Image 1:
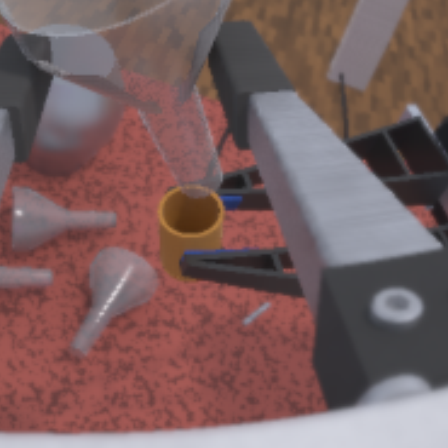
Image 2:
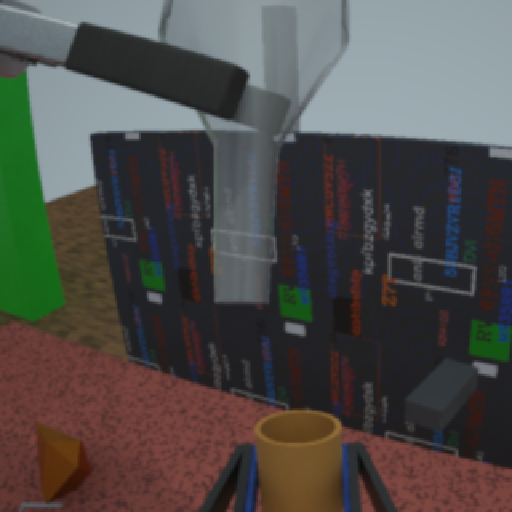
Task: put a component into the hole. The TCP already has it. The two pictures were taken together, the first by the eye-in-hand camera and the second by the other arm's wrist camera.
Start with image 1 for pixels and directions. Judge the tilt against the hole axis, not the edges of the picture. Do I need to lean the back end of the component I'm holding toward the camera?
No.

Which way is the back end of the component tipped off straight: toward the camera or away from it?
The back end is tipped toward the camera.

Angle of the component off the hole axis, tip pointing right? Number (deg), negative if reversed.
+15

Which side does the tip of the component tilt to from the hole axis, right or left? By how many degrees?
15 degrees right

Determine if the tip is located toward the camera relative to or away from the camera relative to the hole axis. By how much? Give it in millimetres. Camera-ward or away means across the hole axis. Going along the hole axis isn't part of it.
11 mm toward

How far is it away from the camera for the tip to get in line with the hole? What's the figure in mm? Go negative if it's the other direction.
+11

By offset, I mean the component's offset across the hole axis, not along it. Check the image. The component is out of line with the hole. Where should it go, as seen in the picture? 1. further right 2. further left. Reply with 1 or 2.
2

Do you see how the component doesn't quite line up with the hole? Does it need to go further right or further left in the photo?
It needs to go further left.
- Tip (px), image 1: (200,179)
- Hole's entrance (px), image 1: (191,210)
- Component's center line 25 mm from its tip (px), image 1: (175,118)
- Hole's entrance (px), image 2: (298,426)
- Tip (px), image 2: (241,303)
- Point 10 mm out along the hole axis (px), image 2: (296,386)
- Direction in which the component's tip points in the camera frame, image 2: [-0.01, 1.00, -0.04]
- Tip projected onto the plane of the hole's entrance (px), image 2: (250,427)
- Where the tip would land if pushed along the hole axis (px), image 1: (199,240)
